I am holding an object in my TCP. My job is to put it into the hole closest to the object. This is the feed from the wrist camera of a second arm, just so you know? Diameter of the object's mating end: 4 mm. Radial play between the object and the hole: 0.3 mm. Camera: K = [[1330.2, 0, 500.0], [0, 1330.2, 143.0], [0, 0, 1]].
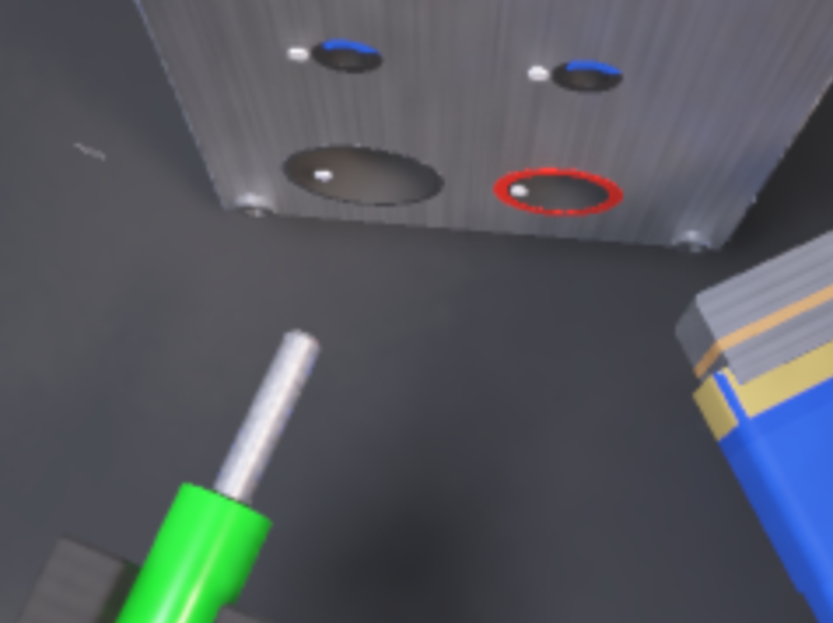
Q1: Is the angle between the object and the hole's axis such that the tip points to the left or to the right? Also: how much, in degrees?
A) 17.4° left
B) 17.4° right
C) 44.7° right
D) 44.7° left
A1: B
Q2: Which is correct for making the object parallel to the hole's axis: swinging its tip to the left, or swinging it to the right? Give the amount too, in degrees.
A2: left, 17.4°
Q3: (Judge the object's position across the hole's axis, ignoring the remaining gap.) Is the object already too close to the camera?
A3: No
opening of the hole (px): (346, 56)
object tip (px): (305, 336)
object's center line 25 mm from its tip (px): (194, 573)
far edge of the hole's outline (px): (345, 66)
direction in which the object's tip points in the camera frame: [0.36, -0.85, 0.39]
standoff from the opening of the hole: 28.3 mm
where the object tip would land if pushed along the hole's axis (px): (337, 87)
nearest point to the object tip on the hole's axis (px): (313, 317)
